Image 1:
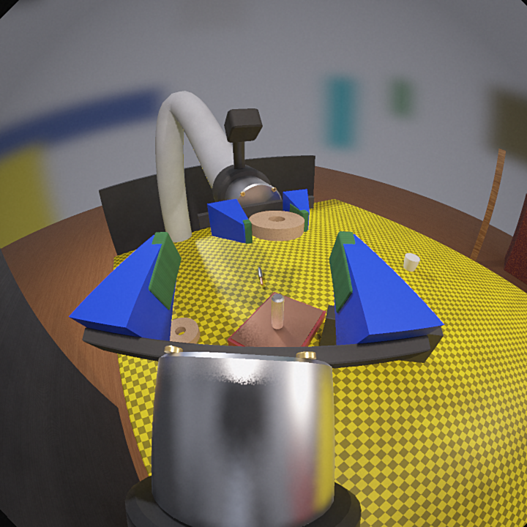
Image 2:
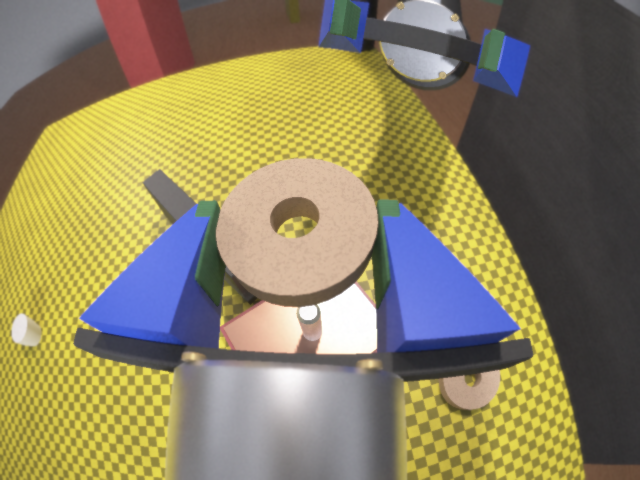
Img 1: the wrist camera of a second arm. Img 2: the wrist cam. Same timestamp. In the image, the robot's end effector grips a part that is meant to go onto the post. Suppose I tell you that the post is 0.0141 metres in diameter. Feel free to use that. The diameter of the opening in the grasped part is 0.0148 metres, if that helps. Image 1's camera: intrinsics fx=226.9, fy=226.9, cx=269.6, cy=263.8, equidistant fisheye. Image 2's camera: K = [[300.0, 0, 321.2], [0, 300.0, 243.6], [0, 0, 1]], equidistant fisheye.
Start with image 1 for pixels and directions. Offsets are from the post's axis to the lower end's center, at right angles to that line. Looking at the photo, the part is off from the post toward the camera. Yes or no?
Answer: Yes

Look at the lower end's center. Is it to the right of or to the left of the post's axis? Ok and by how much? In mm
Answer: Left, 1.9 mm

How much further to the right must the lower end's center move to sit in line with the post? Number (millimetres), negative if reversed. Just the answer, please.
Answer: 1.9
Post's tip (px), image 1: [277, 296]
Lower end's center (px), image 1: [276, 230]
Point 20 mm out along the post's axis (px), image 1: [278, 282]
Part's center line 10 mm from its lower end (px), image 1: [276, 219]
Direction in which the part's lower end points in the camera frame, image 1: [-0.01, 0.86, 0.51]
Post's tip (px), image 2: [308, 311]
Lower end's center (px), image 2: [298, 235]
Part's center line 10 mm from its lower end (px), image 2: [294, 218]
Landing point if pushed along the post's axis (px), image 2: [312, 311]
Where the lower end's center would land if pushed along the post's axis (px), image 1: [276, 297]

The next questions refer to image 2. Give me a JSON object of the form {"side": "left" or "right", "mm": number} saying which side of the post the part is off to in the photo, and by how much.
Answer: {"side": "right", "mm": 2.2}

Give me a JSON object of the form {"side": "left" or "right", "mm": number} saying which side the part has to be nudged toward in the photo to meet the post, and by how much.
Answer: {"side": "left", "mm": 2.2}
